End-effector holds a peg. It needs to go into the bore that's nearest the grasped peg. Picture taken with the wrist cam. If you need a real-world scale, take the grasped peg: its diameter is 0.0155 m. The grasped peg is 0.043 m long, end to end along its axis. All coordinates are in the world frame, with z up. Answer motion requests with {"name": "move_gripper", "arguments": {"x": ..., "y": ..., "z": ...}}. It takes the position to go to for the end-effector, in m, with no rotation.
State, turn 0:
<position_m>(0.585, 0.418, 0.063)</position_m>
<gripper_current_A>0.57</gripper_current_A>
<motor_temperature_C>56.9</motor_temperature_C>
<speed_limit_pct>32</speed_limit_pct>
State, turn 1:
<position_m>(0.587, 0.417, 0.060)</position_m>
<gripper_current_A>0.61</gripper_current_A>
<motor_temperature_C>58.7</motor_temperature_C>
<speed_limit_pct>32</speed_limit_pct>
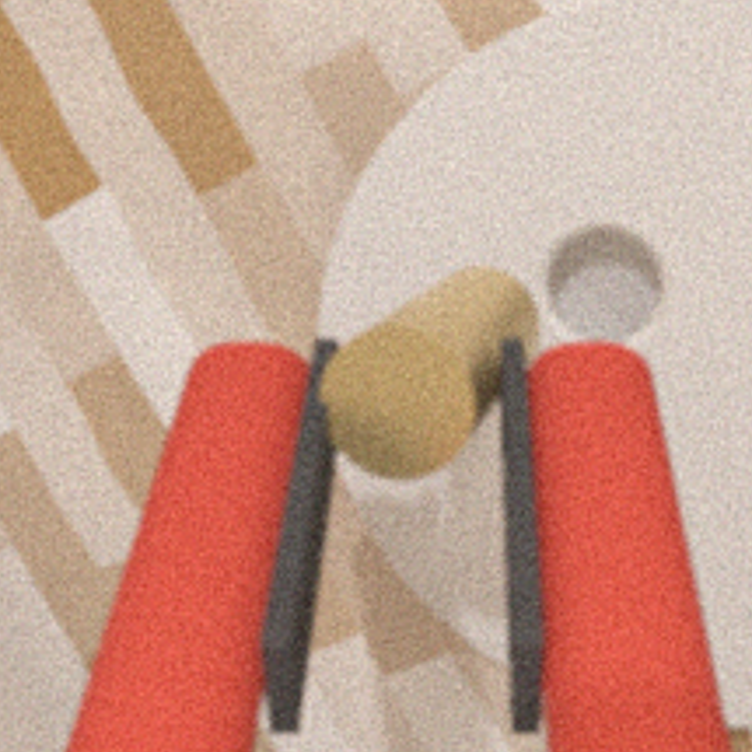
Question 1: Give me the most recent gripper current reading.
0.61 A
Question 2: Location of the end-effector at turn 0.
(0.585, 0.418, 0.063)
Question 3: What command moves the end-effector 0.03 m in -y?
{"name": "move_gripper", "arguments": {"x": 0.587, "y": 0.387, "z": 0.060}}
